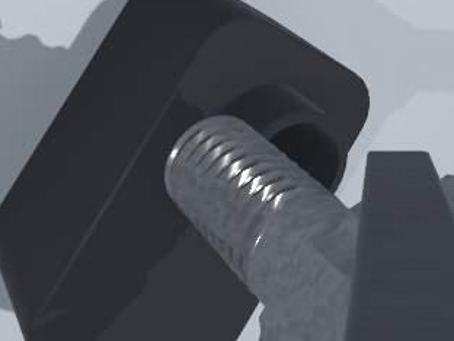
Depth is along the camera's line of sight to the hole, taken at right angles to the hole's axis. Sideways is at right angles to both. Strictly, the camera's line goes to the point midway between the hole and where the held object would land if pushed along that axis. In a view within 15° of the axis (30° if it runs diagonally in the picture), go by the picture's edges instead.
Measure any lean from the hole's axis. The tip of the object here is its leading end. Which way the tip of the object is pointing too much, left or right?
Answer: It points too much to the left.
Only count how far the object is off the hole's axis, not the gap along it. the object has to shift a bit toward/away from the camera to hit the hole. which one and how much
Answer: away, 15.3 mm
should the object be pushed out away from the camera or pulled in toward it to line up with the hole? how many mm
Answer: pushed out away from the camera, 15.3 mm
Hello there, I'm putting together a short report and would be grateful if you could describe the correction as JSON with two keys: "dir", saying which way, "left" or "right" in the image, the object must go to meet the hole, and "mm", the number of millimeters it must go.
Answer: {"dir": "right", "mm": 8.0}
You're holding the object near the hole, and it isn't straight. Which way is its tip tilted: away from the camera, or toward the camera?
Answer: toward
